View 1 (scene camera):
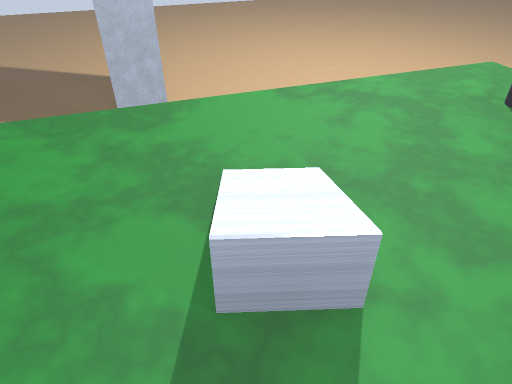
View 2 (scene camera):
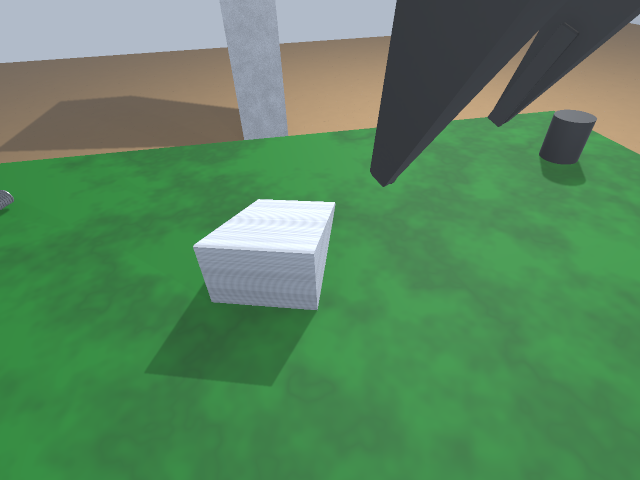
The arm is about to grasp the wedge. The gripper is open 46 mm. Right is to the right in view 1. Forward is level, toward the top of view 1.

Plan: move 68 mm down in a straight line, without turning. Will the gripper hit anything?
No
